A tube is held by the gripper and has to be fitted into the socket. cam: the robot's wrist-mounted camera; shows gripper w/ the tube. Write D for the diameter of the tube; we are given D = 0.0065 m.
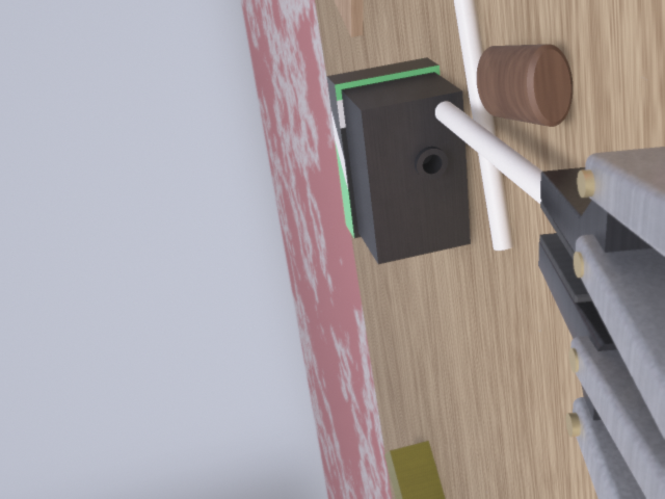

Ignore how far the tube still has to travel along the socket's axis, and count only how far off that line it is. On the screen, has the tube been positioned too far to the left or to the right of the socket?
It has been positioned too far to the left.
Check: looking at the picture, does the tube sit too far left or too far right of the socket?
Too far left
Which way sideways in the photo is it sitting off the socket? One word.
left
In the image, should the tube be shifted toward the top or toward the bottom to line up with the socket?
Toward the bottom
